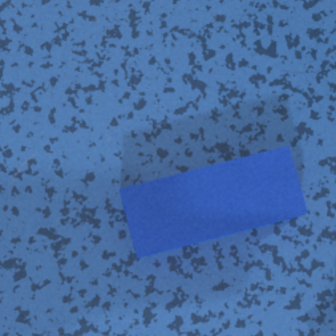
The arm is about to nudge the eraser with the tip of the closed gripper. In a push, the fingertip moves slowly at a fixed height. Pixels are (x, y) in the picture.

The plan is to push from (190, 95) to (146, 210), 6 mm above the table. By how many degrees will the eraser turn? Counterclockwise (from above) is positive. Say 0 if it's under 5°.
24
